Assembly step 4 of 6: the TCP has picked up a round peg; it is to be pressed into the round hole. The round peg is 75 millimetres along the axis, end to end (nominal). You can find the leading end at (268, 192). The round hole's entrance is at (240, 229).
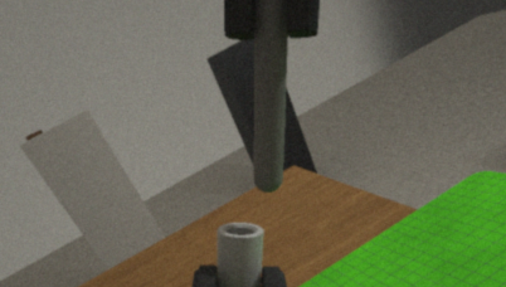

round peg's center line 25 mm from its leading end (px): (269, 134)
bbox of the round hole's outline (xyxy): [225, 224, 255, 234]
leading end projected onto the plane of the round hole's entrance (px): (266, 227)
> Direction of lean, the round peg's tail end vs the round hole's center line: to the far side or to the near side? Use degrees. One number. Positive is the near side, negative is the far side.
+1.2
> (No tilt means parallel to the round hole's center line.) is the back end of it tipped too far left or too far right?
left
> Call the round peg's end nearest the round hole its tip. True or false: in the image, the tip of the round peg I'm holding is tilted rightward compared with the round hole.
True
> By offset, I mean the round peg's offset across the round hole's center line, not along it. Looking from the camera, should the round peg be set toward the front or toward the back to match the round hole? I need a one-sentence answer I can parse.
It should be set toward the front.
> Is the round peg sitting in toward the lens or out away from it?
out
